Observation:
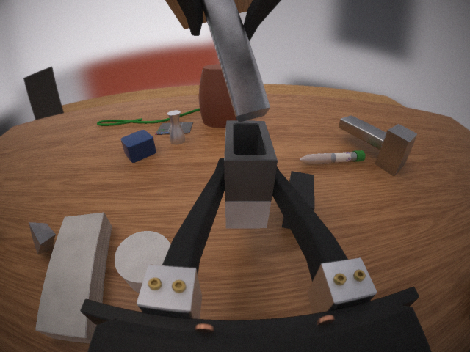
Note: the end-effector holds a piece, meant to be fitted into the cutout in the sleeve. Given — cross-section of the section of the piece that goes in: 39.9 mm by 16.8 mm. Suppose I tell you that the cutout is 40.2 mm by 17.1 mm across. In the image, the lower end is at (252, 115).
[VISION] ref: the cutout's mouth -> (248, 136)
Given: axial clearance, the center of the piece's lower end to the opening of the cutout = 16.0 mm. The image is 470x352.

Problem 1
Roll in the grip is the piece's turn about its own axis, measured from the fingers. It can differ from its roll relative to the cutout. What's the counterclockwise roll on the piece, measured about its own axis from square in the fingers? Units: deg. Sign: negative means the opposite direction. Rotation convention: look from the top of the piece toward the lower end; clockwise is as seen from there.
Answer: -10
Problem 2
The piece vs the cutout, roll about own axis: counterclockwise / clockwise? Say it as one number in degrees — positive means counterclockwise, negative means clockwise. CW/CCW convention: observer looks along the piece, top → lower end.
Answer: -1
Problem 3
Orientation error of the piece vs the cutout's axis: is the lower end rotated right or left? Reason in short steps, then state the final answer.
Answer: Lower end at (252, 115)
50 mm back along its center line: (227, 36)
If it were straight, that would be at (255, 21)
The difference has a component of 29.6 px left
At about 1.92 px/mm, that's 29.6 / 1.92 = 15.4 mm
Its top leans asin(15.4 / 50) = 18° that way, so its lower end points right
=> Right
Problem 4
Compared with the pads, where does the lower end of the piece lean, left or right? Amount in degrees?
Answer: Right, 23°
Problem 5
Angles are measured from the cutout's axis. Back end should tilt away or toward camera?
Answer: toward
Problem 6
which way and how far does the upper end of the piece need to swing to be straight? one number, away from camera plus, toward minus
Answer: -27°
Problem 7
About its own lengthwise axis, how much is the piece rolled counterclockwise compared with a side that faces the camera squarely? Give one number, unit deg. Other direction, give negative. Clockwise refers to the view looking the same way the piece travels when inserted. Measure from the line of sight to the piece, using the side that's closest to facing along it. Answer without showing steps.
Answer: +2
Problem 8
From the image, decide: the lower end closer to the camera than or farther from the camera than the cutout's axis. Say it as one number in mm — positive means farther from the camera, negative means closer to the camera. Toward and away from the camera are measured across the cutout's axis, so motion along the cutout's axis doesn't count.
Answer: -5.9
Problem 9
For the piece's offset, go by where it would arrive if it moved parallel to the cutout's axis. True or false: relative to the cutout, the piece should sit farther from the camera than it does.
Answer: True
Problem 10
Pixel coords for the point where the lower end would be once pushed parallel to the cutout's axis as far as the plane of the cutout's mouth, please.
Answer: (251, 141)
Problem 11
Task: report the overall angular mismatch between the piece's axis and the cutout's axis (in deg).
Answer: 32°
